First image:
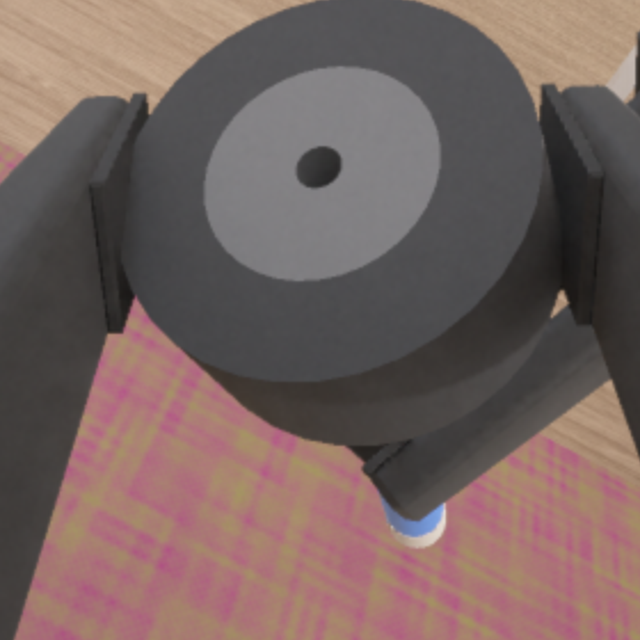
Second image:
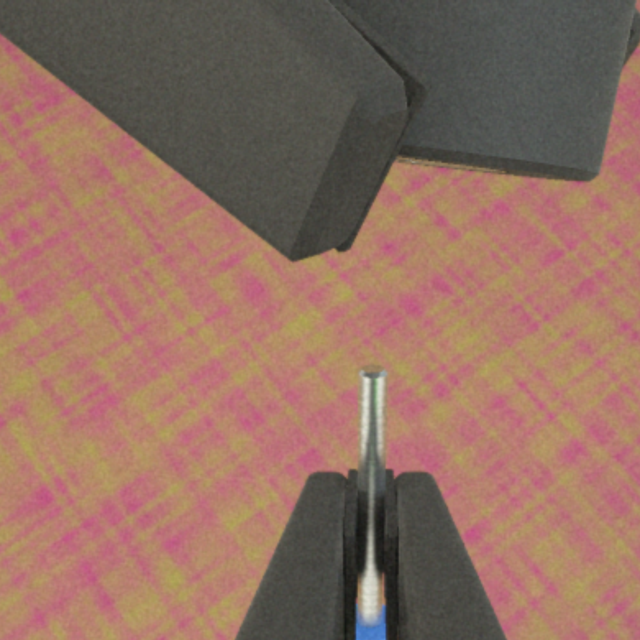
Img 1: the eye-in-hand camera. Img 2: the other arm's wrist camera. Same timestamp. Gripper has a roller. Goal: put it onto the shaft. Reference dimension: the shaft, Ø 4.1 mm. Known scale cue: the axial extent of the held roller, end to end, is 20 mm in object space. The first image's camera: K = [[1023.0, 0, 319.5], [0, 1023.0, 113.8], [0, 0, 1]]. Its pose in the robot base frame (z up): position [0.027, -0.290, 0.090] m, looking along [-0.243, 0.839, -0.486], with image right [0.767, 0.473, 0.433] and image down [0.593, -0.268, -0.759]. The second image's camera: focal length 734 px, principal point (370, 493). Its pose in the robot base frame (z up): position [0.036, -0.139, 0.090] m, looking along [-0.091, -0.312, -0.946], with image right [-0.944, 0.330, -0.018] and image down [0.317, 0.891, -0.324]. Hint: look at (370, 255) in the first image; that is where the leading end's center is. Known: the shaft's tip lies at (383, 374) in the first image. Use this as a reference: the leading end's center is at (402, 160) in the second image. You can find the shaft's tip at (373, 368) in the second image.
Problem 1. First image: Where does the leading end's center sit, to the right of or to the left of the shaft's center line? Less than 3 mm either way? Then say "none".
none
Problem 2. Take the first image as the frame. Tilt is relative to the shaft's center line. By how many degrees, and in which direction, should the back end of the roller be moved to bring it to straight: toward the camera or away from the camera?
2°, toward the camera
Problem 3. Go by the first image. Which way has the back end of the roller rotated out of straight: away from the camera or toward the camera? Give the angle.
Away from the camera, 2°
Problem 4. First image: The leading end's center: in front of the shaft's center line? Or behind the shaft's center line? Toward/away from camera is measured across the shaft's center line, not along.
behind
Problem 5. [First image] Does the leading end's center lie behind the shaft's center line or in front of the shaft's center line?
behind
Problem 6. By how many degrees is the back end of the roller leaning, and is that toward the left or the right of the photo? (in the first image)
9°, toward the left.
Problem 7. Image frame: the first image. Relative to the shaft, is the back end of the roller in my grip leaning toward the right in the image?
No
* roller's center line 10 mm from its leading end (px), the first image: (346, 213)
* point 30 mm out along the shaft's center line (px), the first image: (360, 274)
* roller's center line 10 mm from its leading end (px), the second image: (414, 56)
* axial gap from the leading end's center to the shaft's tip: 26 mm
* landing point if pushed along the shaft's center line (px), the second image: (395, 377)
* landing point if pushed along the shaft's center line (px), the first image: (388, 343)
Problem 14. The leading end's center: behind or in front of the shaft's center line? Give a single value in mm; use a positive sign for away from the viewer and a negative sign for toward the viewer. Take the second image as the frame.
-3
